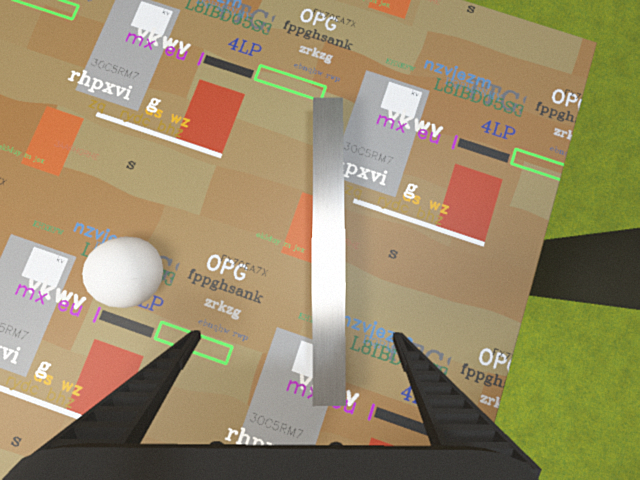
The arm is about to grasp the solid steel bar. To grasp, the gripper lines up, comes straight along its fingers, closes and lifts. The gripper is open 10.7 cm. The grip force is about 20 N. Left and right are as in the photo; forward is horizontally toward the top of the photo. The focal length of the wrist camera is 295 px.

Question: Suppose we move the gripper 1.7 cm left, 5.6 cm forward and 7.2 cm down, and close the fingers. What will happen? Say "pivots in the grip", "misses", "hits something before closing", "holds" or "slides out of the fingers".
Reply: holds
